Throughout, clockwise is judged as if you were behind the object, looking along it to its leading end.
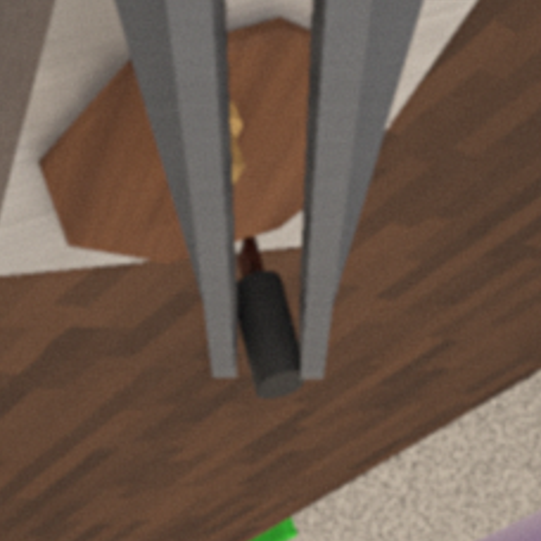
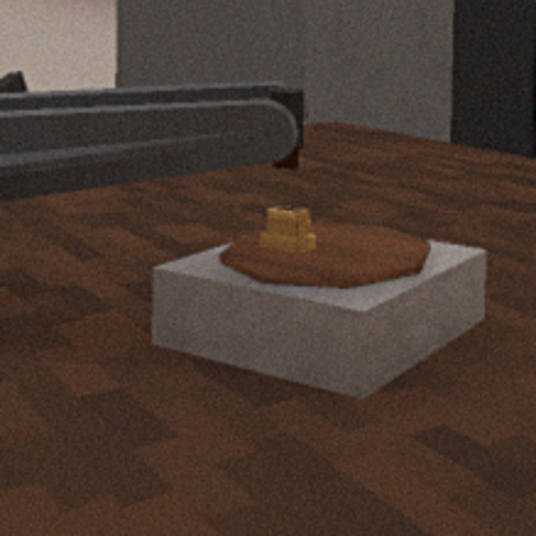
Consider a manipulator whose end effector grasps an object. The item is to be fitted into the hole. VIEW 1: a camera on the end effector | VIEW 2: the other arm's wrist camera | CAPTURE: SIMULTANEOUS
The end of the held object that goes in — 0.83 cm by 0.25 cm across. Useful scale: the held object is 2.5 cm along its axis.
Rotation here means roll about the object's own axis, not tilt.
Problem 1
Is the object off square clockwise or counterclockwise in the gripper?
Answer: clockwise

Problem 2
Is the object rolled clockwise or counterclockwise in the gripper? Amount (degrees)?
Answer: 9° clockwise
